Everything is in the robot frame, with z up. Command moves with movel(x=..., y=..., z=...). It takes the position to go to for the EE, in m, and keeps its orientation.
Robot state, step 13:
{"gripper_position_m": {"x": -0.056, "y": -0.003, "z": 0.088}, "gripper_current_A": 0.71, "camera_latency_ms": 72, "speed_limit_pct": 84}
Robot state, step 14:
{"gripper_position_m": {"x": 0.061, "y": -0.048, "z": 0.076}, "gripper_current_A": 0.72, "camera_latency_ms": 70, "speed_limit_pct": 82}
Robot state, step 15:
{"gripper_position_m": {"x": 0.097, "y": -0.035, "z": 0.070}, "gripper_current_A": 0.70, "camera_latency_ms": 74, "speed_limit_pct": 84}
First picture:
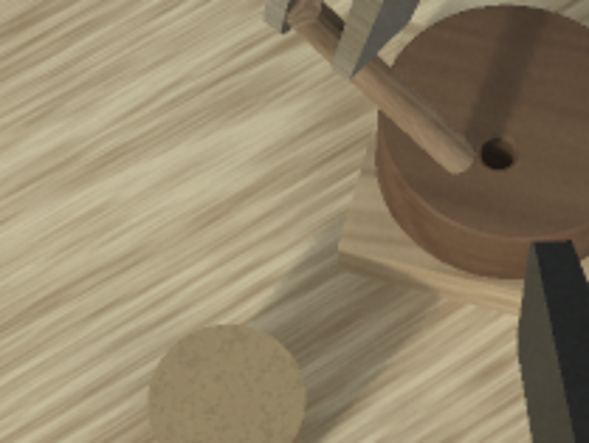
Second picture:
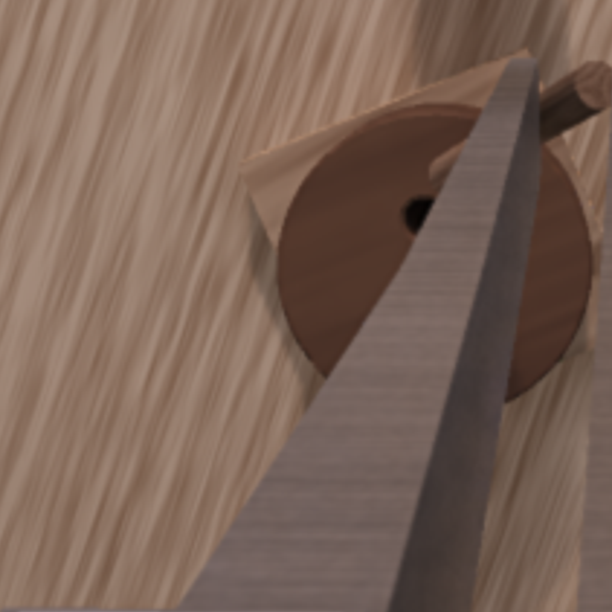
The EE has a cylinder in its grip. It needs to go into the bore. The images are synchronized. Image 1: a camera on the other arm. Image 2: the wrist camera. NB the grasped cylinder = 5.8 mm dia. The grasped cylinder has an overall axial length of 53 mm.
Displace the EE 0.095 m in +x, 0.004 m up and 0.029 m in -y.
movel(x=0.192, y=-0.064, z=0.074)
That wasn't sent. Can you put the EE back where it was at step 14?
movel(x=0.061, y=-0.048, z=0.076)
